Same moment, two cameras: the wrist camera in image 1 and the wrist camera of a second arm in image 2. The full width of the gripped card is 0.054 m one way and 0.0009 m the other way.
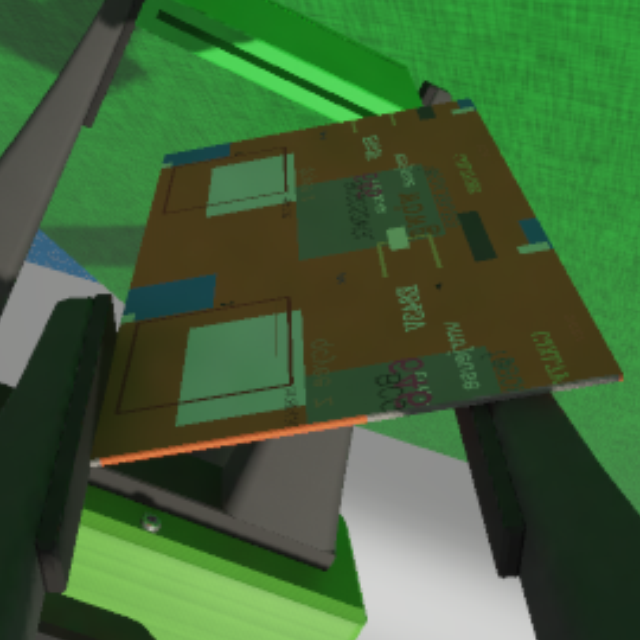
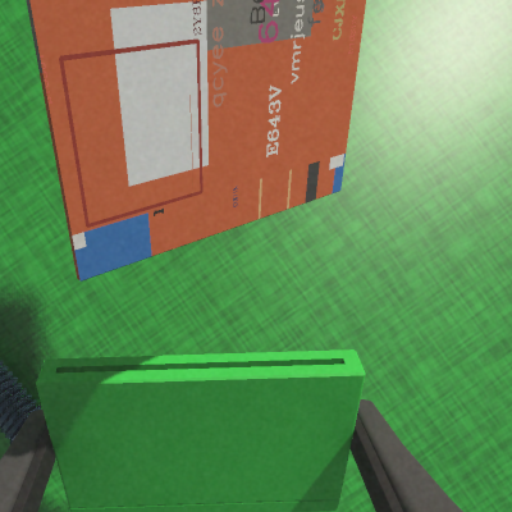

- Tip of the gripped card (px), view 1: [316, 128]
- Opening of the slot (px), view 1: [286, 75]
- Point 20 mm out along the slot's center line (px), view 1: [287, 107]
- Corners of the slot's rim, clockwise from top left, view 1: [161, 10], [407, 128], [403, 136], [158, 19]
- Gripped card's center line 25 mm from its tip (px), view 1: [322, 184]
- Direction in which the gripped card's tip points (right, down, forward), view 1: [-0.01, -0.45, 0.89]
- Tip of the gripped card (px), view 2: [227, 229]
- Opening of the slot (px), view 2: [200, 365]
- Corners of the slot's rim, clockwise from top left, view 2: [59, 367], [340, 358], [342, 364], [57, 372]
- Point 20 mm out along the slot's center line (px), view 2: [197, 269]
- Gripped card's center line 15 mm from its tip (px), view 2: [228, 129]
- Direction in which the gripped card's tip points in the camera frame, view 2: [0.02, 0.78, 0.62]
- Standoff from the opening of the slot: 27 mm
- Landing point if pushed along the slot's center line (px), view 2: [227, 362]
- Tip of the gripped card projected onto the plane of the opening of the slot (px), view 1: [311, 83]
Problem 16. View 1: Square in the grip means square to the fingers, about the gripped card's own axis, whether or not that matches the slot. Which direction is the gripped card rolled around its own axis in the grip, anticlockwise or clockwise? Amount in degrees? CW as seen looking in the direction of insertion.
10 deg anticlockwise
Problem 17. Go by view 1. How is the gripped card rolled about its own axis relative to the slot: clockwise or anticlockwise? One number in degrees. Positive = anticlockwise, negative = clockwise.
37
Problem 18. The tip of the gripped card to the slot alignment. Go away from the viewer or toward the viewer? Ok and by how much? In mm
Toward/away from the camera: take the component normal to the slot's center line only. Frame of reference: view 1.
2 mm toward
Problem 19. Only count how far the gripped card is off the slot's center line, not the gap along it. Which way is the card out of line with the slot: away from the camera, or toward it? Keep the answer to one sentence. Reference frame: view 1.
It is out of line away from the camera.
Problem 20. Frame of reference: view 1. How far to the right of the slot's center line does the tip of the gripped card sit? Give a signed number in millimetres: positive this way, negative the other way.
5
